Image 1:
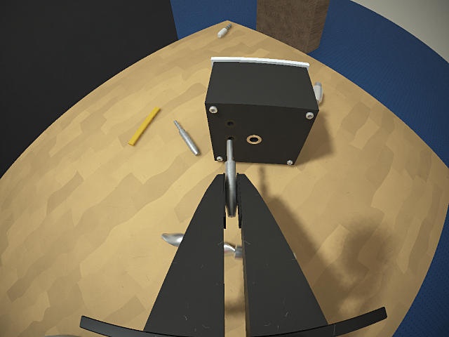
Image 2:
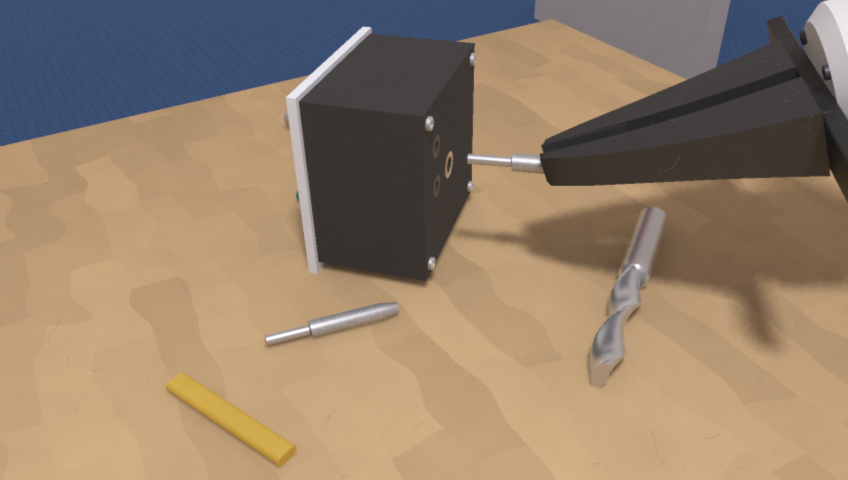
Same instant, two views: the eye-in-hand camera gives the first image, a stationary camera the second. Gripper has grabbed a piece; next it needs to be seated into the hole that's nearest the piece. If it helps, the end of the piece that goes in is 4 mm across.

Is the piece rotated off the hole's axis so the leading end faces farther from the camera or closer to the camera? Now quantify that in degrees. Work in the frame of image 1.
1° farther
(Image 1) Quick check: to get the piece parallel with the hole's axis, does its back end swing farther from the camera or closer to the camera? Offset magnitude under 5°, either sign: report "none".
none
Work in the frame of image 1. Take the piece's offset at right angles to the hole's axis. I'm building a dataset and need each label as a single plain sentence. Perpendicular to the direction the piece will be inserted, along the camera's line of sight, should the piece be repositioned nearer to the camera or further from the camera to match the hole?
It should be repositioned nearer to the camera.
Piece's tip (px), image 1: (229, 140)
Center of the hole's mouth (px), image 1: (230, 123)
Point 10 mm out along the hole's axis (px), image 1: (229, 134)
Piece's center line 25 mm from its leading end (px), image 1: (230, 172)
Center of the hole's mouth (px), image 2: (436, 146)
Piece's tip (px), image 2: (466, 158)
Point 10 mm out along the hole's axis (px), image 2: (460, 149)
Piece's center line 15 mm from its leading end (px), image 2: (504, 161)
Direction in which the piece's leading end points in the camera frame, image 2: [-0.98, -0.10, 0.19]
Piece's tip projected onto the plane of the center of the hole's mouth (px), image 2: (436, 154)
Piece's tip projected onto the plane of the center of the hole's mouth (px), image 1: (230, 127)
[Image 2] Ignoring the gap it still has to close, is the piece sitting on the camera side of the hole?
No
